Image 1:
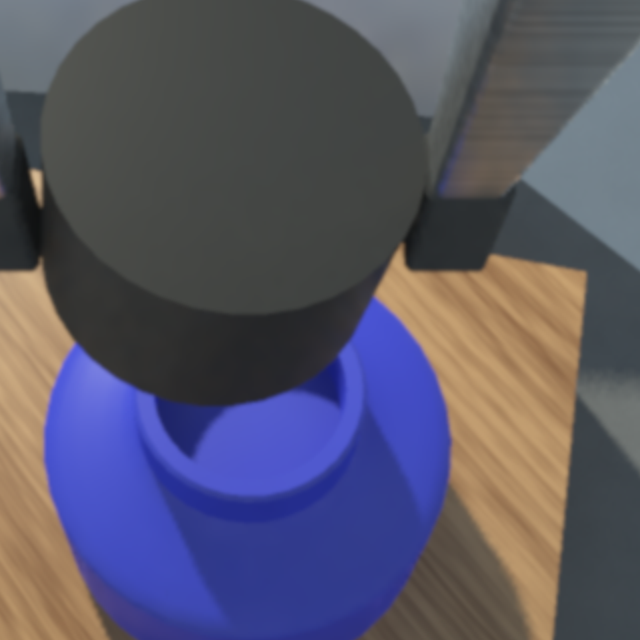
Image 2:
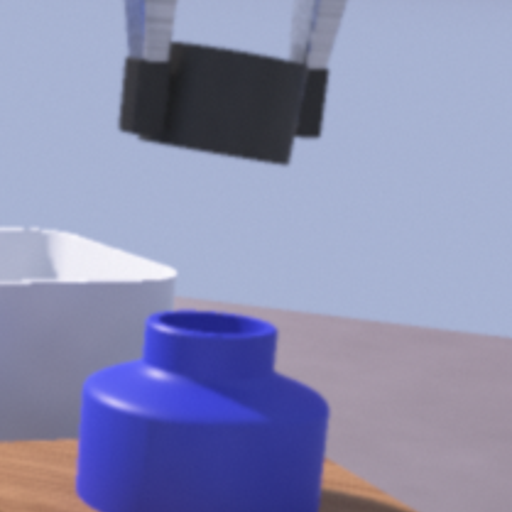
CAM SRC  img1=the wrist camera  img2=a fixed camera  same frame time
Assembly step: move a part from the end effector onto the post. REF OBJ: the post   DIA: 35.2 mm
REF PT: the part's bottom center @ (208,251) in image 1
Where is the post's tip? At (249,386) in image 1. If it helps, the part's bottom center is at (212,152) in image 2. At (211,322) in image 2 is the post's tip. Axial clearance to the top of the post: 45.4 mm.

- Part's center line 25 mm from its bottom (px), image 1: (235,139)
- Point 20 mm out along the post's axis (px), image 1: (252,330)
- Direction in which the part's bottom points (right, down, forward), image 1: [-0.12, 0.46, 0.88]
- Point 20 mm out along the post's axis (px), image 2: (218,248)
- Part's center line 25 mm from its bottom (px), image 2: (231,54)
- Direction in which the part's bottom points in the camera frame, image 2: [-0.17, 0.97, 0.17]
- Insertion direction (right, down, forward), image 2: [-0.06, 0.97, 0.23]
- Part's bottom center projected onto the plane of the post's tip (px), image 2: (197,324)
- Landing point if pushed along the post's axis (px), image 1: (211,393)
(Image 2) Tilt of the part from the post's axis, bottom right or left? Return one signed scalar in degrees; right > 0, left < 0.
-6
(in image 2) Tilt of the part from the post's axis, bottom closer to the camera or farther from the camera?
Closer
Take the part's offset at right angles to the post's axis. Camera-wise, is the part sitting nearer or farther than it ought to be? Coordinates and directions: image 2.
nearer
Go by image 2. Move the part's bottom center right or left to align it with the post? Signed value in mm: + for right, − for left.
3.8
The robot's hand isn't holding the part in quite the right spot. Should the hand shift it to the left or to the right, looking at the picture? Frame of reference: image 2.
It should shift it to the right.
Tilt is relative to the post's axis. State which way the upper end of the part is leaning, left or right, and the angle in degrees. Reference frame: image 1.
Right, 7 degrees
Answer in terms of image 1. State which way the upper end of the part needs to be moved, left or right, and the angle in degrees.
Left, 7 degrees
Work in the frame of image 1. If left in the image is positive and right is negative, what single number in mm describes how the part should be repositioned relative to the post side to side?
-5.7 mm
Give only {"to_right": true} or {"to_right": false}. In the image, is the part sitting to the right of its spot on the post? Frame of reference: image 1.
{"to_right": false}
